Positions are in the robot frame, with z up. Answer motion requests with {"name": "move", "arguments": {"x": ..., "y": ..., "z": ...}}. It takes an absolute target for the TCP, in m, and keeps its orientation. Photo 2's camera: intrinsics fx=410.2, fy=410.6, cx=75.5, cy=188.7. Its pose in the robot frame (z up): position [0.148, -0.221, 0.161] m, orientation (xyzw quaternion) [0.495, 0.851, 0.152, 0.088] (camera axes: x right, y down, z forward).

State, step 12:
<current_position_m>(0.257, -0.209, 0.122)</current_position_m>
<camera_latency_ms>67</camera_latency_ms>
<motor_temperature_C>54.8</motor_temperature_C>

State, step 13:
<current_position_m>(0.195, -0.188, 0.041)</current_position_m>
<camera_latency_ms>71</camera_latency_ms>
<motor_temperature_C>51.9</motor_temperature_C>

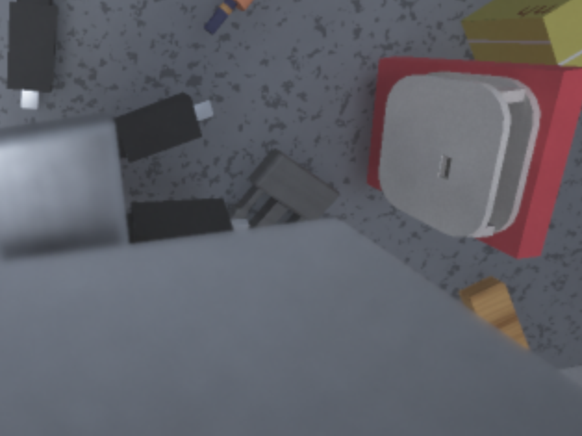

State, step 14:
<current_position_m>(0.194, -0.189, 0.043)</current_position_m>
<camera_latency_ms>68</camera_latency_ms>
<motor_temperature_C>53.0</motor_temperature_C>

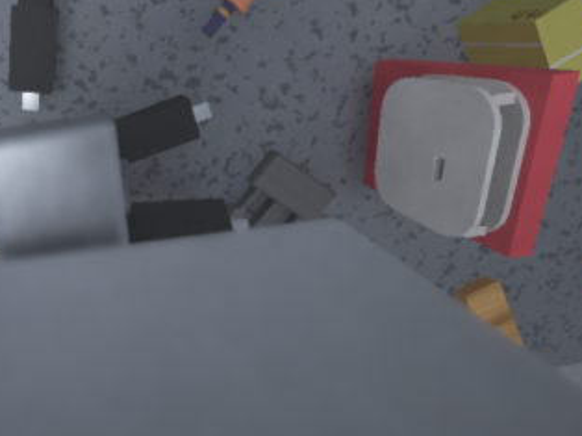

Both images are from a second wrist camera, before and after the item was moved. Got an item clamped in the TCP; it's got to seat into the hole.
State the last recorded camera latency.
68 ms
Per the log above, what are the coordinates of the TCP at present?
(0.194, -0.189, 0.043)
